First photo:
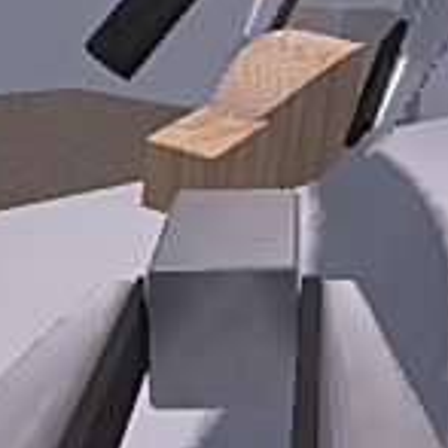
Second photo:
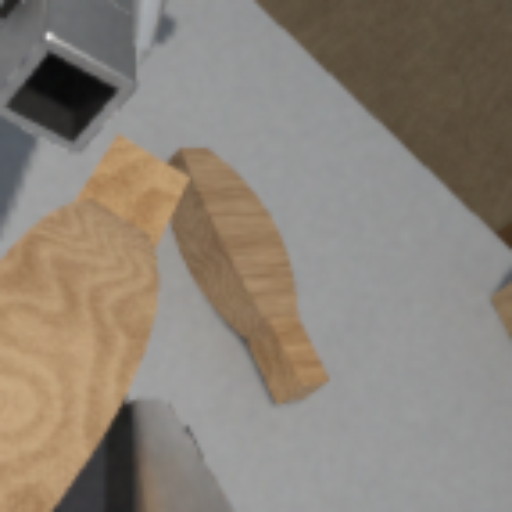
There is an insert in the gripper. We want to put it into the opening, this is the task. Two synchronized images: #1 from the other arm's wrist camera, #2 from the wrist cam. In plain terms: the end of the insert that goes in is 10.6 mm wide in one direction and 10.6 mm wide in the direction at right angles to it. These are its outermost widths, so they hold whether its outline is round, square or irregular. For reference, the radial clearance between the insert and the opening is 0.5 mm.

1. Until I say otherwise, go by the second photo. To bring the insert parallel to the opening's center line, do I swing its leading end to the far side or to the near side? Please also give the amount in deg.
Near side, 14 deg
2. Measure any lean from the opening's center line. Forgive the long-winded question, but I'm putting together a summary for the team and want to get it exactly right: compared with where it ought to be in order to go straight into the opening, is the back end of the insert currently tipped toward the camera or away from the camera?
Toward
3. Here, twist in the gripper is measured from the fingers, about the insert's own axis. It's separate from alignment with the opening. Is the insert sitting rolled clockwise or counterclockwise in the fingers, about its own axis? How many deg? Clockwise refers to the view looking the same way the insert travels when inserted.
Clockwise, 28 deg
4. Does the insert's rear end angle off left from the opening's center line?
Yes
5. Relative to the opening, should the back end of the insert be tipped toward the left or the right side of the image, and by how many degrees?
Toward the right side, 17 degrees
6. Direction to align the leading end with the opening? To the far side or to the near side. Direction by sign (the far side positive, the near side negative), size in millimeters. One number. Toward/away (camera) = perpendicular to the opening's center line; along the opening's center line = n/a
-2
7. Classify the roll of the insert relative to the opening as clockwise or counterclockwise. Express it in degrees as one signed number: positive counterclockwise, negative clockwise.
9
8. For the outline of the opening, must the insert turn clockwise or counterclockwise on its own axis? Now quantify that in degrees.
Clockwise, 9 deg
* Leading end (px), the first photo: [175, 183]
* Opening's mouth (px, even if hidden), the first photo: [238, 248]
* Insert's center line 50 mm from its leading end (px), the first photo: [305, 96]
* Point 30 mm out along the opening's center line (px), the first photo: [249, 173]
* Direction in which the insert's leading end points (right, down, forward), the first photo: [-0.34, 0.19, -0.92]
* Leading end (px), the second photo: [135, 184]
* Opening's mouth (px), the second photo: [61, 98]
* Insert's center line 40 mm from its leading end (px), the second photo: [30, 370]
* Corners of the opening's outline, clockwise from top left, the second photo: [49, 50], [119, 89], [73, 143], [4, 106]
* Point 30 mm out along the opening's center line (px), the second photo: [56, 255]
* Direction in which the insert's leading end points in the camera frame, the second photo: [0.29, -0.40, 0.87]
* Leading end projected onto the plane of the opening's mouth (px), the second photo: [132, 111]
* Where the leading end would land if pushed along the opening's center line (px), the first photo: [161, 221]
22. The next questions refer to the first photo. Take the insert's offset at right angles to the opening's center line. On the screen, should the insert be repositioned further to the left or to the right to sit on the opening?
It should be repositioned further to the right.
